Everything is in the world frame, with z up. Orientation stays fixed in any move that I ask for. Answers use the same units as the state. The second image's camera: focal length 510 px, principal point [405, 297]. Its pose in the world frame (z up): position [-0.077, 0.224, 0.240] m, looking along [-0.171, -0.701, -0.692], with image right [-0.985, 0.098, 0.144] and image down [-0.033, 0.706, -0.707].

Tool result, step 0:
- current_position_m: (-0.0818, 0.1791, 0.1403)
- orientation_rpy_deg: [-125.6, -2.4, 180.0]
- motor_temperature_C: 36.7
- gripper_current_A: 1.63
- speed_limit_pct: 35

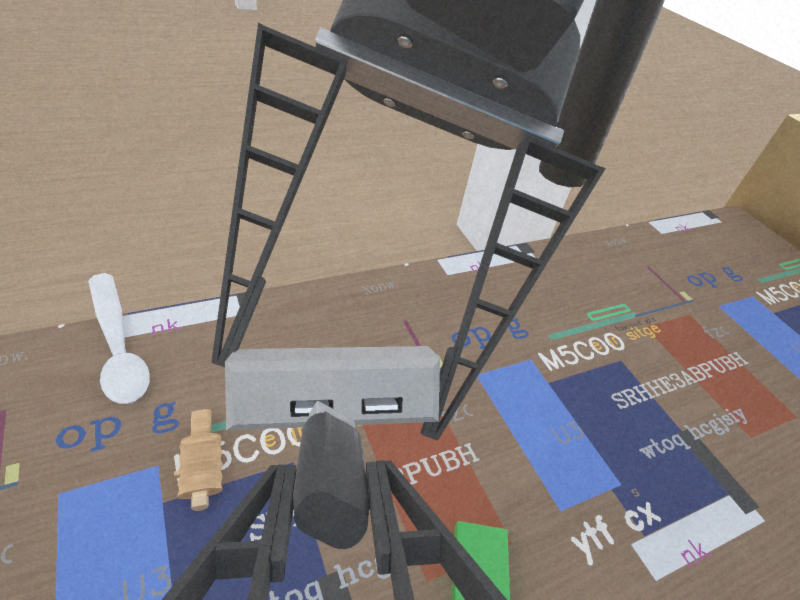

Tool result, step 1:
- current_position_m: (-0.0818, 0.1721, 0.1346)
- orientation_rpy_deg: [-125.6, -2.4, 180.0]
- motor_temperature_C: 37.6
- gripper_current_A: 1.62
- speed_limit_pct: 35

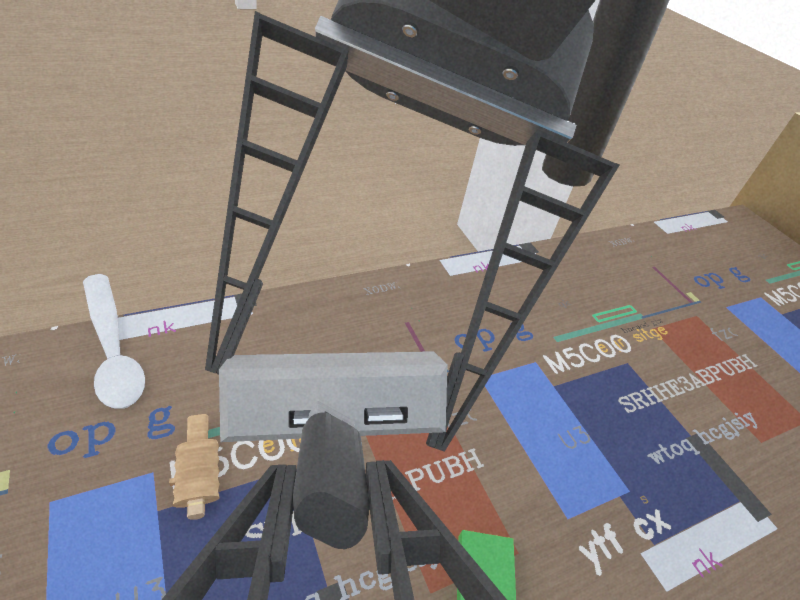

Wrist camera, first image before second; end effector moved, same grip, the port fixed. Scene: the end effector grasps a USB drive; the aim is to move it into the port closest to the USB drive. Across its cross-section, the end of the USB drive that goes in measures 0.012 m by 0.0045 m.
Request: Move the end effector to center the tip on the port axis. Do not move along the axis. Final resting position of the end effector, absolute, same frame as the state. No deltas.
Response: (-0.0763, 0.1724, 0.1343)
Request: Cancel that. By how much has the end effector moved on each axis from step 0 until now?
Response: (0.0000, -0.0070, -0.0057)
